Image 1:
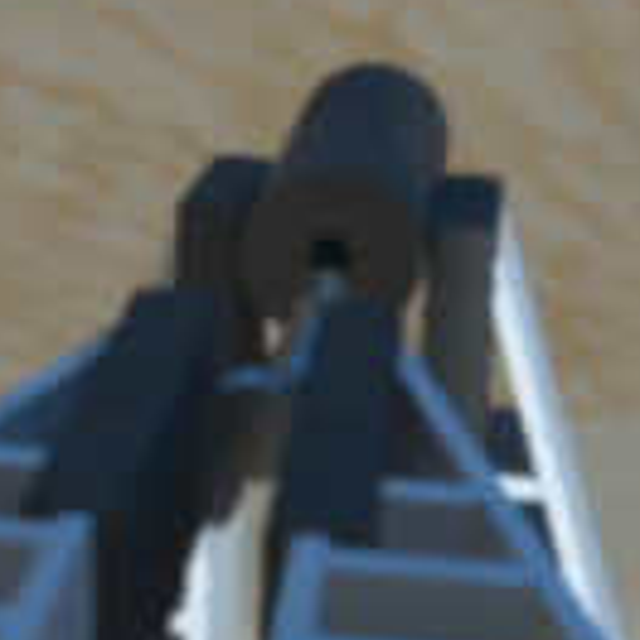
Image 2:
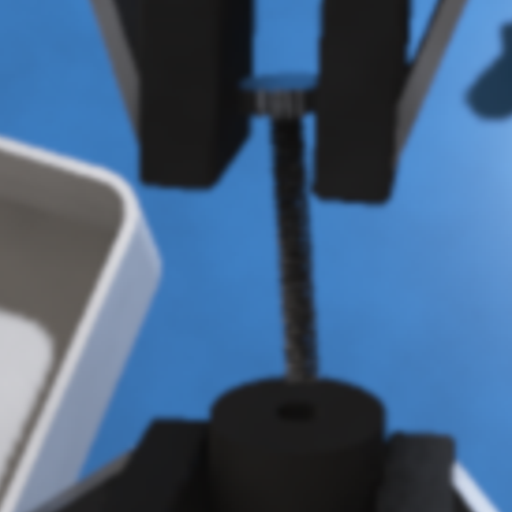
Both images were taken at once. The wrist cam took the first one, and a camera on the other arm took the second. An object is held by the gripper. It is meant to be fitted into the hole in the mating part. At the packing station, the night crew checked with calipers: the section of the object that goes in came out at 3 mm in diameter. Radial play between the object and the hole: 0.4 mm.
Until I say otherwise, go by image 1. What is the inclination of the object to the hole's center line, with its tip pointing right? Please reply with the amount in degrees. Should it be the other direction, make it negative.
+4
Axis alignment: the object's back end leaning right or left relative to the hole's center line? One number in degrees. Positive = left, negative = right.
+4
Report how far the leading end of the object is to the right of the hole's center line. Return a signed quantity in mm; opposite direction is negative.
+0.7
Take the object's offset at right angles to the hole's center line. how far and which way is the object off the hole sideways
0.7 mm right
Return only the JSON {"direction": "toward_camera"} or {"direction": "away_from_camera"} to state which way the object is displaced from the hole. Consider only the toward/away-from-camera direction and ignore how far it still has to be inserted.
{"direction": "away_from_camera"}
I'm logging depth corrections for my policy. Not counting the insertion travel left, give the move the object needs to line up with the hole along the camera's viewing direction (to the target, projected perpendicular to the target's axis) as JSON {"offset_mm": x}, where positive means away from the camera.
{"offset_mm": -0.9}
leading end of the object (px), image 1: (328, 287)
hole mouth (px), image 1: (329, 256)
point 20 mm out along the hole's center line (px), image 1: (291, 364)
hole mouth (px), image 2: (298, 411)
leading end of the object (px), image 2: (302, 376)
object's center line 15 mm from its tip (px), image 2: (291, 202)
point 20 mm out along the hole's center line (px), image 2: (301, 183)
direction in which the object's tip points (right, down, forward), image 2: [0.04, 0.96, 0.29]
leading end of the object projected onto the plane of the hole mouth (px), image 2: (302, 417)
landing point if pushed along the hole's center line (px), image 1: (335, 270)
